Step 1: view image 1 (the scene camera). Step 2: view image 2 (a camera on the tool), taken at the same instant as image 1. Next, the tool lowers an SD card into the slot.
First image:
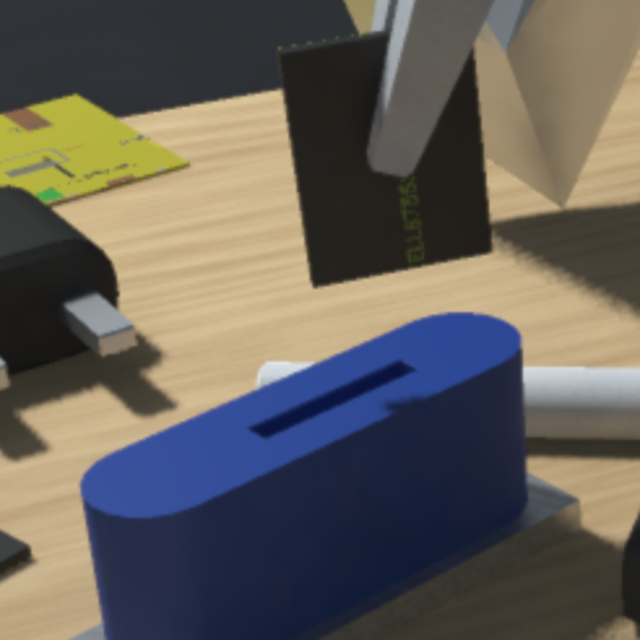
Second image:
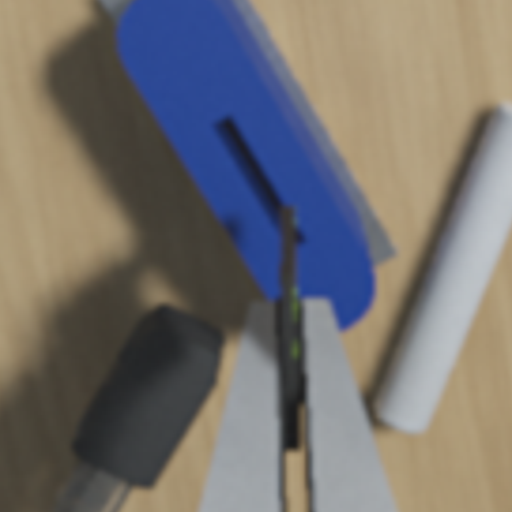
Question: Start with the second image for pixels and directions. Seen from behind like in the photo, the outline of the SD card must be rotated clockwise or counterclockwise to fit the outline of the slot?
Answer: counterclockwise
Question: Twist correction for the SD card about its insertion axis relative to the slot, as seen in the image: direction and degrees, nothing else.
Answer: counterclockwise 28°
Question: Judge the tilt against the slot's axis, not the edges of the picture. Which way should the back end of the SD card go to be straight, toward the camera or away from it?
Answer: Away from the camera, by 3°.
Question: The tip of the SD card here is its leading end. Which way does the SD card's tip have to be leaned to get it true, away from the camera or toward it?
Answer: Toward
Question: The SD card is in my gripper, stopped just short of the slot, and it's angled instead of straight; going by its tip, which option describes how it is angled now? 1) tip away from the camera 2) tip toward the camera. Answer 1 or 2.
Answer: 1
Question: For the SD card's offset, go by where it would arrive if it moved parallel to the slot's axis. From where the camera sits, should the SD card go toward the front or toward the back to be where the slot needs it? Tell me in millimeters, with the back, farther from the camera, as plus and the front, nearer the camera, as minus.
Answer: -11 mm
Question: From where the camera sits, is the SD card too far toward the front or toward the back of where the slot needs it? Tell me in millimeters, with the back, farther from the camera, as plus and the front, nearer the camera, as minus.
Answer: +11 mm
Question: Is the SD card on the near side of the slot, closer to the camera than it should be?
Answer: No
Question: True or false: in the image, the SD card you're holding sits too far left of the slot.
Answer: False
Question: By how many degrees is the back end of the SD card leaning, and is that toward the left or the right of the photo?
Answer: 2°, toward the left.
